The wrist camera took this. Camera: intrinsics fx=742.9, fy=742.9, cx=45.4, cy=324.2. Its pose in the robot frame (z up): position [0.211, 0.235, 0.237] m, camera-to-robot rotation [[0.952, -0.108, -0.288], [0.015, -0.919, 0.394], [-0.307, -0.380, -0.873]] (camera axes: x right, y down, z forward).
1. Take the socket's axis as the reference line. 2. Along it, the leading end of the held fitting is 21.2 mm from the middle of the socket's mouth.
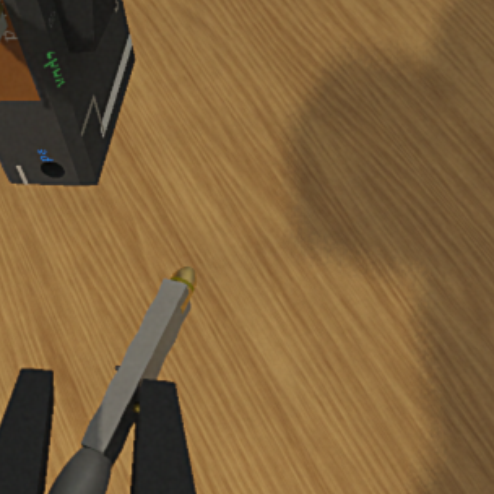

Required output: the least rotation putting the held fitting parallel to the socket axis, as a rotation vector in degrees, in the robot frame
[3, 1, 12]

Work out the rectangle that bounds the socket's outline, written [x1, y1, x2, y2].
[40, 161, 64, 178]

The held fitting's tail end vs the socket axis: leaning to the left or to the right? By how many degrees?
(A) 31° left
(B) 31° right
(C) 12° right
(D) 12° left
D

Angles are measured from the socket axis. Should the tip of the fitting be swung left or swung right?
It should be swung left.

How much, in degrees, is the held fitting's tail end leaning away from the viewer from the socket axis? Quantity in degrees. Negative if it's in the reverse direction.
2

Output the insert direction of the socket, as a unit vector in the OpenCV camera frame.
[0.27, -0.86, 0.43]

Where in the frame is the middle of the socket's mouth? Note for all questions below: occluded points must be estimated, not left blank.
[52, 169]

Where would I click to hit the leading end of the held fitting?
[189, 270]

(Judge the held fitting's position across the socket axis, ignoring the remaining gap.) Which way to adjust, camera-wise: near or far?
Far.

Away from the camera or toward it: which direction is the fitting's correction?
Away from the camera.

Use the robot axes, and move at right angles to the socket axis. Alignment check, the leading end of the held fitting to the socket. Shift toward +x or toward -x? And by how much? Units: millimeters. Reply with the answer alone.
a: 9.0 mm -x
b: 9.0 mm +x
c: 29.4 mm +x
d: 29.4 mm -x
d

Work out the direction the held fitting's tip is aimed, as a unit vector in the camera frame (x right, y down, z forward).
[0.46, -0.80, 0.39]

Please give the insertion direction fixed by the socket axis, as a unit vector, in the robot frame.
[0.22, 0.97, -0.13]

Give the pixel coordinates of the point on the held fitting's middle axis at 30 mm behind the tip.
[110, 428]

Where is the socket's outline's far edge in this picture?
[51, 177]

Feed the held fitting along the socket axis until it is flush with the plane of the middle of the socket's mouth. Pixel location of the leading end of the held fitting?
[211, 169]

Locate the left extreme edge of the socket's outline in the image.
[40, 166]
